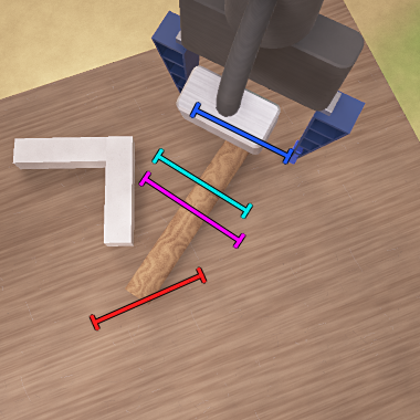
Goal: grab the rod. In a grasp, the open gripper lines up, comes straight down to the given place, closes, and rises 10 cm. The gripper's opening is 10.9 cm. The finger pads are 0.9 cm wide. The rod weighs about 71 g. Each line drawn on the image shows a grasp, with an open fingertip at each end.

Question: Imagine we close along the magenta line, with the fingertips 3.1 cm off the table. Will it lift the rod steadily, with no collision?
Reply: No.
